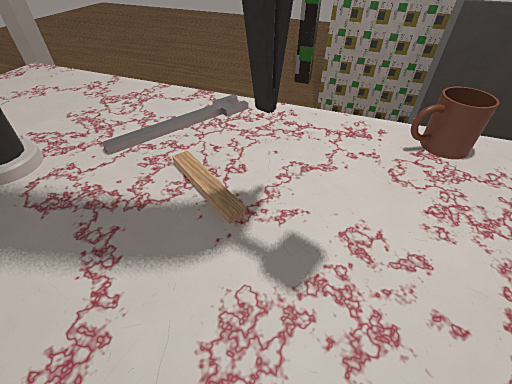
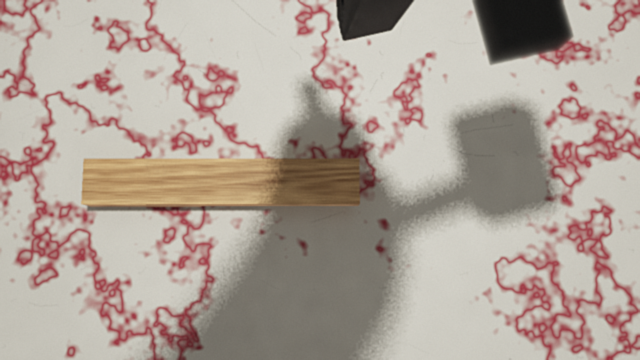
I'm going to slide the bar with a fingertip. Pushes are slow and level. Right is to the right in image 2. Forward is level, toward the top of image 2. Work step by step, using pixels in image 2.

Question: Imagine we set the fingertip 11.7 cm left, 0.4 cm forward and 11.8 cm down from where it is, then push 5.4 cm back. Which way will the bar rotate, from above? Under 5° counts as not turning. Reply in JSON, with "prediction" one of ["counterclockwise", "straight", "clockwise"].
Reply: Center of mass: [222, 182]
Path: [134, 100] to [130, 199]
Looking along the push, its line passes 4.9 cm right of the center of mass.
Pushing on the right turns it counterclockwise.
Answer: {"prediction": "counterclockwise"}
